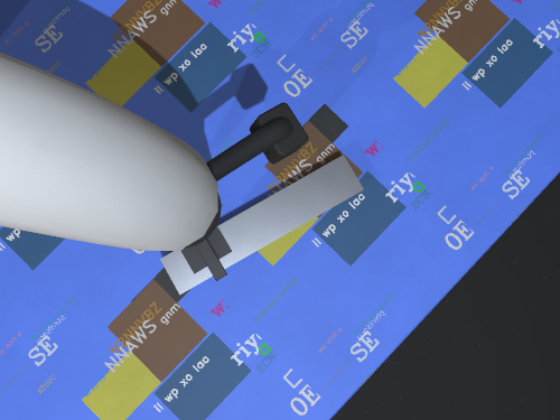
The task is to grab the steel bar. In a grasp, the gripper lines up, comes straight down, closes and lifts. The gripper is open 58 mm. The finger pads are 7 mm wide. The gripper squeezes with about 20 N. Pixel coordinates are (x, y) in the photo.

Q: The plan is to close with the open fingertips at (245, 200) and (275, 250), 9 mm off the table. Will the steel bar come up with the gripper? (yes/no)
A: yes
